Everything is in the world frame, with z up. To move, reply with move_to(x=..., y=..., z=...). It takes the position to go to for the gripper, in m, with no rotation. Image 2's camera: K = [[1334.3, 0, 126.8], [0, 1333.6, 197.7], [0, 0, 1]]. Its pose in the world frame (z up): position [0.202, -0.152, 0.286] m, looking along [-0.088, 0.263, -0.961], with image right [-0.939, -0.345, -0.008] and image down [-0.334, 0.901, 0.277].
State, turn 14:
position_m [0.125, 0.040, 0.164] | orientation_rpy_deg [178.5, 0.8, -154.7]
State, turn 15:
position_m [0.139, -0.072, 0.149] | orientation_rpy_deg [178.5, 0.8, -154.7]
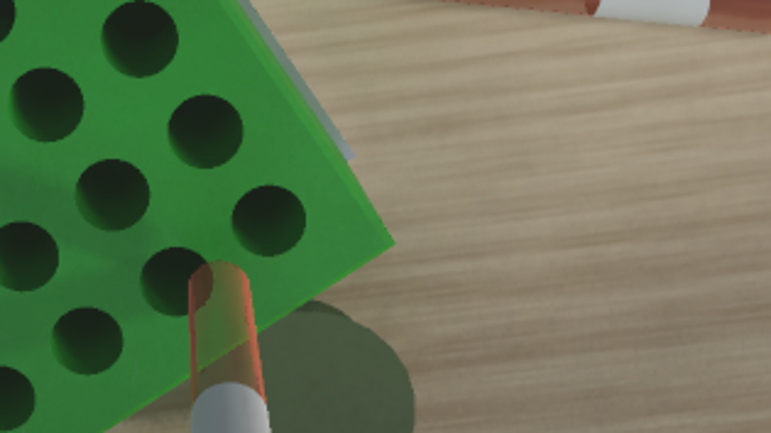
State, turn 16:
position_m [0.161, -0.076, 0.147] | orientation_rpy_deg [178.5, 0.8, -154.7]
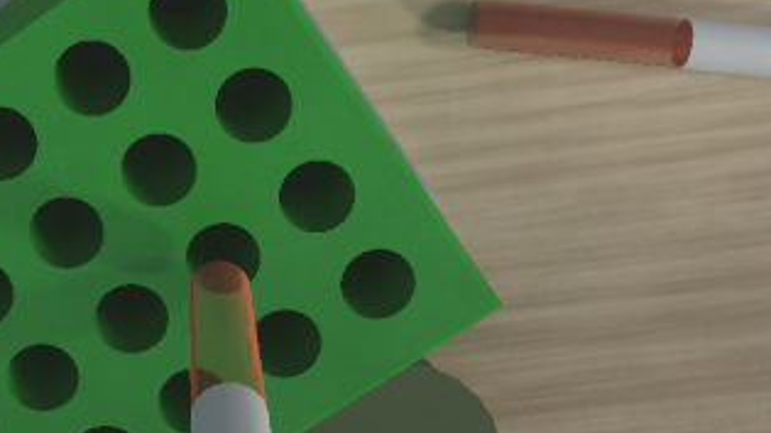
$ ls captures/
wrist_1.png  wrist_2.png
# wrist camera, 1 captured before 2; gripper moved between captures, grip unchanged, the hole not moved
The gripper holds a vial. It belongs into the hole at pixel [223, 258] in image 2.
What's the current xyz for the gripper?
[0.161, -0.076, 0.147]
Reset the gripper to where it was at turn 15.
move_to(x=0.139, y=-0.072, z=0.149)
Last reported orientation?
[178.5, 0.8, -154.7]
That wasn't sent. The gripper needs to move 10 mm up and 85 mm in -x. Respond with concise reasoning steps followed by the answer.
Now at [0.161, -0.076, 0.147]
Move by [-0.085, 0.000, 0.010]
x: 0.161 - 0.085 = 0.076
y: -0.076 + 0.000 = -0.076
z: 0.147 + 0.010 = 0.157
Final answer: move_to(x=0.076, y=-0.076, z=0.157)
